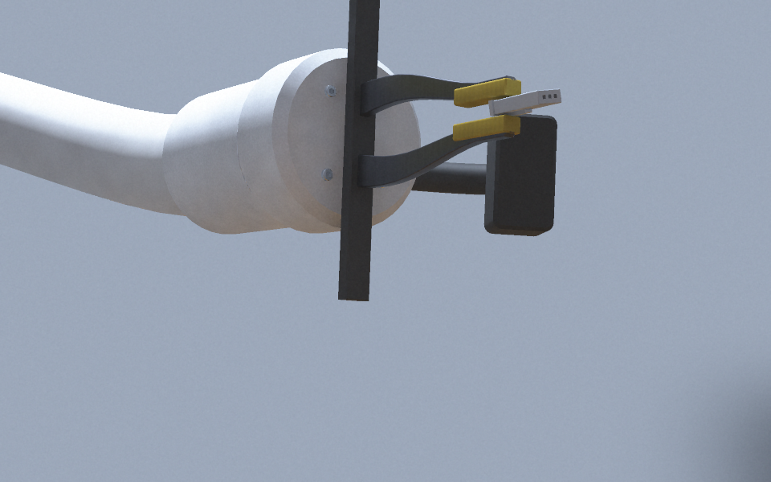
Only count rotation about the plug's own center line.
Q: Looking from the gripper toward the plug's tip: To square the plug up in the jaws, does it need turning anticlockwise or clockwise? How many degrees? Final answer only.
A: 12 degrees anticlockwise
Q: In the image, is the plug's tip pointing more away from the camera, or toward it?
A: toward
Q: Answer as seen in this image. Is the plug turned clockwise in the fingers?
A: no
